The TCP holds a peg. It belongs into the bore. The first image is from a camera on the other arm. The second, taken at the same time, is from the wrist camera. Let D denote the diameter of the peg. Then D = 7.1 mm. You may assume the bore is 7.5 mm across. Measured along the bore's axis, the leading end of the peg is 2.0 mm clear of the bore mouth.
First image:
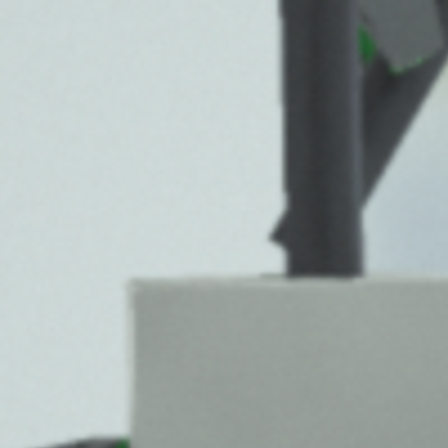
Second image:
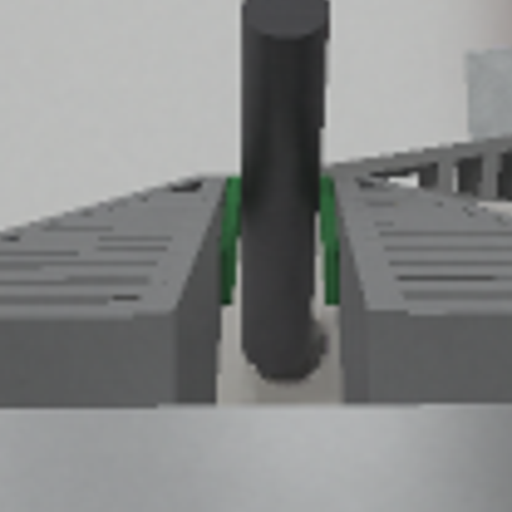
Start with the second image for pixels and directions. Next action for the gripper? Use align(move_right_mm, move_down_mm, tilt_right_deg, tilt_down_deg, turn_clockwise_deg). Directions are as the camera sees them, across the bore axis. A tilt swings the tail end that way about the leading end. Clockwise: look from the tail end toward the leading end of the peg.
align(1.3, 0.0, -1, 31, 0)
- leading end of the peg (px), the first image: (297, 255)
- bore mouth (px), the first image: (299, 275)
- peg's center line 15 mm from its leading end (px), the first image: (369, 129)
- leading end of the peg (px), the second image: (275, 343)
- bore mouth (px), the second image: (288, 344)
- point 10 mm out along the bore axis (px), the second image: (289, 339)
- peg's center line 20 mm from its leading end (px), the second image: (279, 216)
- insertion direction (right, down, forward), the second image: [-0.02, 0.32, 0.95]
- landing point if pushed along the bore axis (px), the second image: (275, 344)
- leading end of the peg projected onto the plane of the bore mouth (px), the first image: (297, 275)
